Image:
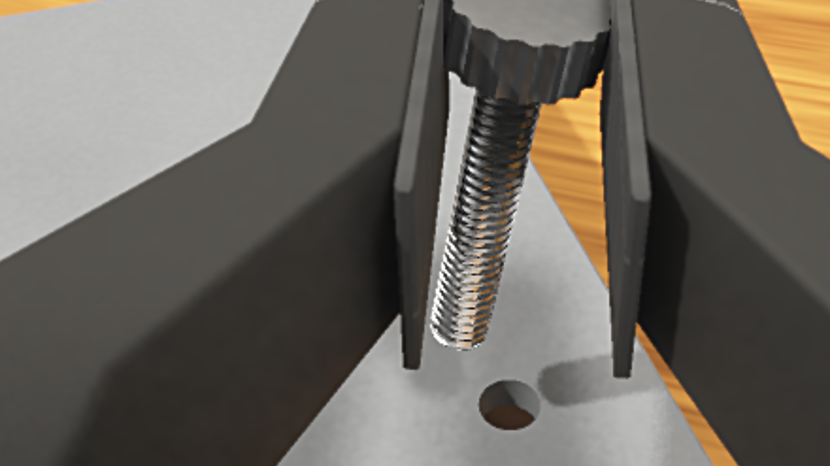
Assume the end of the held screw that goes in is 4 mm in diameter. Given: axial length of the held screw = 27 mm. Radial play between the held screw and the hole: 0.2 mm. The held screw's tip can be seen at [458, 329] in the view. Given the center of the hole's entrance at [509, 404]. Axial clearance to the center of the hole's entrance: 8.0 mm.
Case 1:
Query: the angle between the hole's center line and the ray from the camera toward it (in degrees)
39
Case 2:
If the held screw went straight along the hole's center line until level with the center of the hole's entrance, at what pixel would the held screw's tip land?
[459, 407]
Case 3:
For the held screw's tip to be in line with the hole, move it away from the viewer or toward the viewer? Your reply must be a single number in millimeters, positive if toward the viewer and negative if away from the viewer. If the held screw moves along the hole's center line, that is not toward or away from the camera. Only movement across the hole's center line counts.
-0.3
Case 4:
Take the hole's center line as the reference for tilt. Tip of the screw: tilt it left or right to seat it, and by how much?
Right by 9°
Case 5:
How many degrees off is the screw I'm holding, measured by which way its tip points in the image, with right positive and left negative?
-9°
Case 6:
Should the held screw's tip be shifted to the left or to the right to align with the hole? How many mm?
3.5 mm right
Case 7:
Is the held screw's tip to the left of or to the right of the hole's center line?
Left
